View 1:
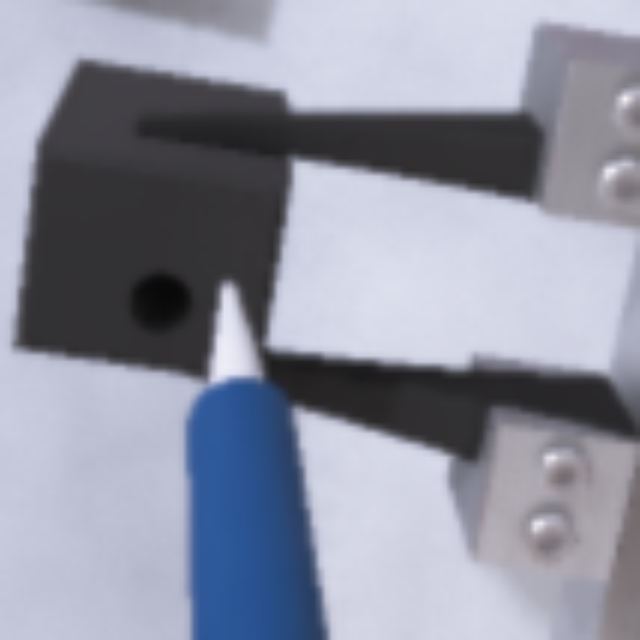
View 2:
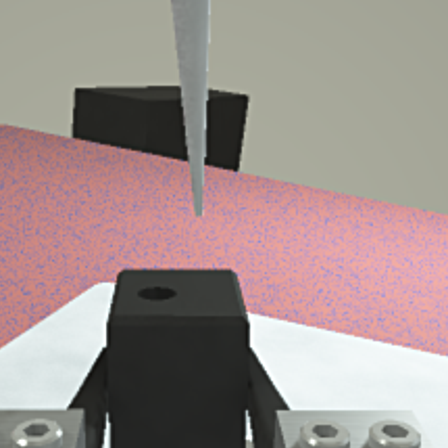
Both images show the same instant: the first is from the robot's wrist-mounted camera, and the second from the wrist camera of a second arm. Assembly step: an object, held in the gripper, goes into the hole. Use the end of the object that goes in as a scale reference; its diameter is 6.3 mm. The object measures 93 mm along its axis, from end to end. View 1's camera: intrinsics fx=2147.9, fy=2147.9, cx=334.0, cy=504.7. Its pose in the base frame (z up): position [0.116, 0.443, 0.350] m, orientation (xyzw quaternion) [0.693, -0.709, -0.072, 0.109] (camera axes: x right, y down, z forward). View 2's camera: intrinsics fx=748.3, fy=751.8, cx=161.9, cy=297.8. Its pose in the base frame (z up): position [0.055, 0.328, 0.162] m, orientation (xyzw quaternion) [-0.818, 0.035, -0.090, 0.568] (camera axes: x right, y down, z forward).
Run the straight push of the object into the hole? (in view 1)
No. Swing the object's tail end 2° left and 3° toward the top of the picture, pivoting on its tip. Shift the object 8 mm left and 6 mm toward the bottom of the picture. Then guide it straight in.
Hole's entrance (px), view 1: (161, 303)
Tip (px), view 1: (229, 289)
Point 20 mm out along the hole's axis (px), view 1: (151, 357)
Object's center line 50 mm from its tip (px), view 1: (246, 487)
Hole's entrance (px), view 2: (156, 293)
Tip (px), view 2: (198, 215)
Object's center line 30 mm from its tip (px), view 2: (191, 14)
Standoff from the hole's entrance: 15 mm
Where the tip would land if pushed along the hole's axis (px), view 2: (197, 306)
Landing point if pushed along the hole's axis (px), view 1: (231, 252)

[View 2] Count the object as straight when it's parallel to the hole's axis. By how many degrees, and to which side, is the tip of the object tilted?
3° to the right

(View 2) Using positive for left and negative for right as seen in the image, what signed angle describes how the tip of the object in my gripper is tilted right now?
-3°
